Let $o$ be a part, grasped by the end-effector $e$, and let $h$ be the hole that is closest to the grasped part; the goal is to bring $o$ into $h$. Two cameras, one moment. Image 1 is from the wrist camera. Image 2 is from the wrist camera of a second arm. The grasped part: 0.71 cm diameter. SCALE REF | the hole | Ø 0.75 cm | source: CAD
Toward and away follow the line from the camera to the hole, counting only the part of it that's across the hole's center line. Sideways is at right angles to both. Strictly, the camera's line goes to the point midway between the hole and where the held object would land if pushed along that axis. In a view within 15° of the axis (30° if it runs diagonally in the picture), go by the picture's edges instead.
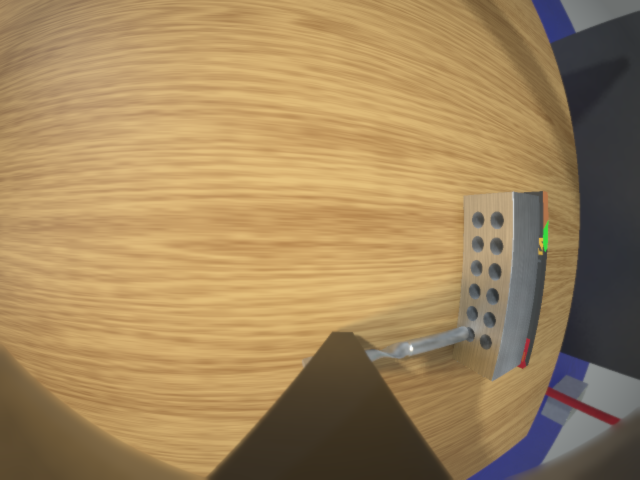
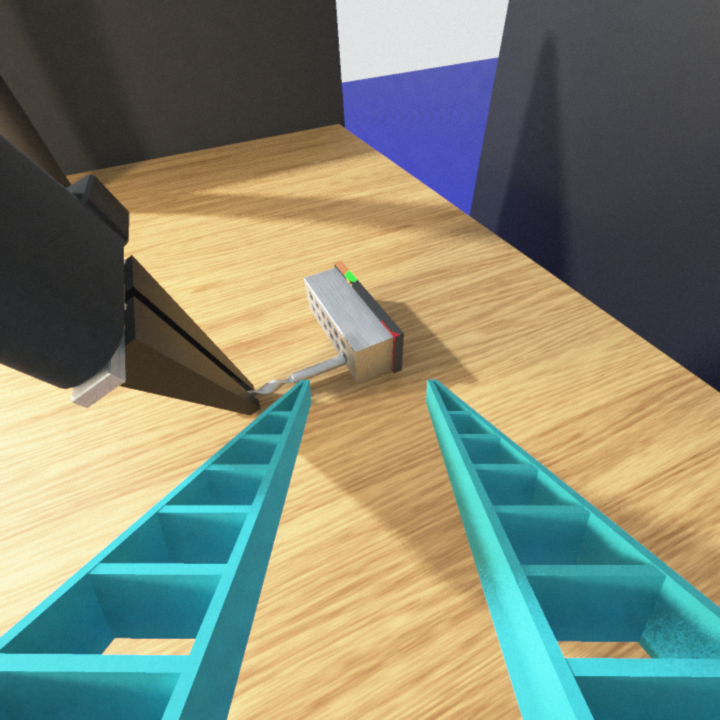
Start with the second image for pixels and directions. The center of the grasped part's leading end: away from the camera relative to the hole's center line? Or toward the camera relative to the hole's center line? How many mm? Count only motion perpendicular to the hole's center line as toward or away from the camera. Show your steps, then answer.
The second image: leading end at [344, 359], hole at [344, 355]
The first image: leading end at [464, 332], hole at [469, 334]
Let g be the gap along the axis, d the offset away from the second image's camera, and s the offset downward in the second image
s ≈ 2.1 mm
In the second image it looks 0.7 mm out along the axis: 0.97 g + 0.23 d = 0.7
In the first image it looks -1.6 mm across the axis (down is positive): -0.97 d + 0.25 s = -1.6
Solving: g = 0.2 mm, d = 2.2 mm
Answer: Away, 2.2 mm
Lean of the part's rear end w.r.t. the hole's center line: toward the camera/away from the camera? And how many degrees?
Away, 2°
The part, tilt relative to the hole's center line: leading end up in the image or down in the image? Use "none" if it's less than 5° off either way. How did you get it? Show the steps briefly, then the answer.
Leading end at [344, 359]
50 mm back along its center line: [270, 387]
If it were straight, that would be at [271, 388]
The difference has a component of 1.6 px up in the image
At about 1.62 px/mm, that's 1.6 / 1.62 = 1.0 mm
Its rear end leans asin(1.0 / 50) = 1° that way, so its leading end points down in the image
Answer: none
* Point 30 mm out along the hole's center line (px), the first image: [422, 350]
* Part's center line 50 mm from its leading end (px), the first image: [376, 355]
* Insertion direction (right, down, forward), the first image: [0.95, -0.03, 0.31]
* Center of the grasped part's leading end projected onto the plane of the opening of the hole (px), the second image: [345, 359]
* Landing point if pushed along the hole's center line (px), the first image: [464, 332]
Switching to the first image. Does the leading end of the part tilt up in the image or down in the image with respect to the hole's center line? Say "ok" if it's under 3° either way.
ok
